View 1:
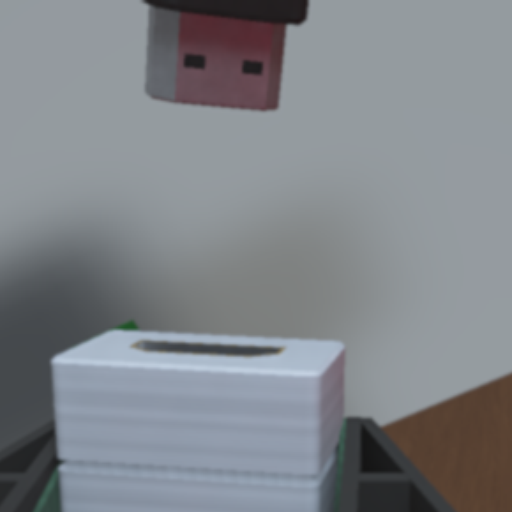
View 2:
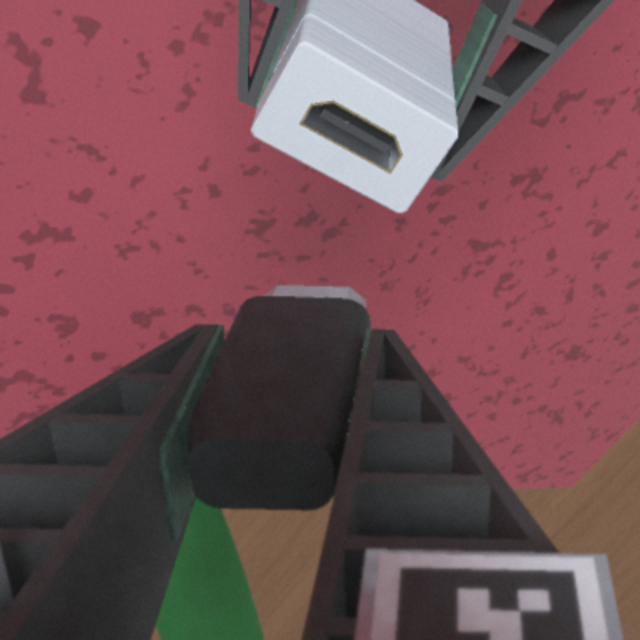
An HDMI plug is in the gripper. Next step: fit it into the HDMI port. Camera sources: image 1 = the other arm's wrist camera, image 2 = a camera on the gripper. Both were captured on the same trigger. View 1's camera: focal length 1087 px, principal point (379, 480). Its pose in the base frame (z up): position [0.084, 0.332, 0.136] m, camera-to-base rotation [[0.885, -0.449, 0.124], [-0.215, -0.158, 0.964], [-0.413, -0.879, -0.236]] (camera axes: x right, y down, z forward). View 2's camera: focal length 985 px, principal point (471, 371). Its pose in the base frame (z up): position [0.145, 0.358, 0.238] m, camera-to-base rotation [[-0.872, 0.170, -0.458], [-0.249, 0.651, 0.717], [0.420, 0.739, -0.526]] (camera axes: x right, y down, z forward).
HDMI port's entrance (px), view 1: (205, 349)
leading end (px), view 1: (214, 103)
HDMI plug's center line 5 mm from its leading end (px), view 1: (218, 54)
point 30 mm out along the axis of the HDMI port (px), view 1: (199, 28)
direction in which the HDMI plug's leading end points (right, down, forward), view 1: [-0.14, 0.89, 0.43]
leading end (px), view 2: (314, 300)
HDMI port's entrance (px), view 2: (355, 134)
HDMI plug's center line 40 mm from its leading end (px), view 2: (263, 469)
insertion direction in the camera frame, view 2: [-0.05, -0.64, 0.77]
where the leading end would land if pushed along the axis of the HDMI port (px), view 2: (325, 210)
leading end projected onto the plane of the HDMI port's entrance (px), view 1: (218, 326)
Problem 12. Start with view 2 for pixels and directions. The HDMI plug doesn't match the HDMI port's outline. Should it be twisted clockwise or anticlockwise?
clockwise
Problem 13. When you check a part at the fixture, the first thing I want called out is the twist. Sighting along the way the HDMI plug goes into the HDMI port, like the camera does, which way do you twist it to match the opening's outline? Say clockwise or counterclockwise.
clockwise
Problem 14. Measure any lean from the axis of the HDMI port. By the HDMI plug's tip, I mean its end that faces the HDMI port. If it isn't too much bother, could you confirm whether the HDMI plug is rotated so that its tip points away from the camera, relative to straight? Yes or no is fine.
Yes
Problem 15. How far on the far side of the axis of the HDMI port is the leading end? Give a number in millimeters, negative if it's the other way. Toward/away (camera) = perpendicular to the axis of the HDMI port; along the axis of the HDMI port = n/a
13.6
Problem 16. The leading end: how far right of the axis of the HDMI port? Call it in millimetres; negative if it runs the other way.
-3.3
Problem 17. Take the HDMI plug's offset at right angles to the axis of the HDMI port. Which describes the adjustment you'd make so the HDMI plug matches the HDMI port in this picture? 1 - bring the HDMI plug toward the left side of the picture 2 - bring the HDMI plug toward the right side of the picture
2
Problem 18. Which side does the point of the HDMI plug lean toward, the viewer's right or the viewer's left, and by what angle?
The viewer's right, 4°
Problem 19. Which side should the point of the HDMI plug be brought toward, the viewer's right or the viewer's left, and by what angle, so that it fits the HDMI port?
The viewer's left, 4°
